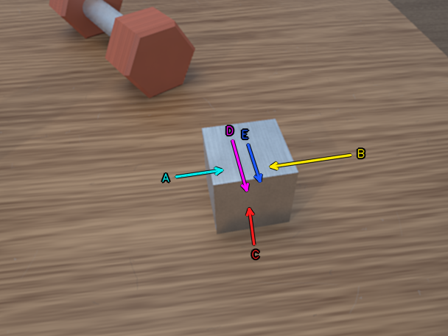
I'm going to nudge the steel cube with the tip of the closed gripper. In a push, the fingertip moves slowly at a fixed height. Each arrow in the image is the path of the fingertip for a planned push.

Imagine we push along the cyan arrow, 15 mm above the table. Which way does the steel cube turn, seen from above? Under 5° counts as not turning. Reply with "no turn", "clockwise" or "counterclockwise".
clockwise
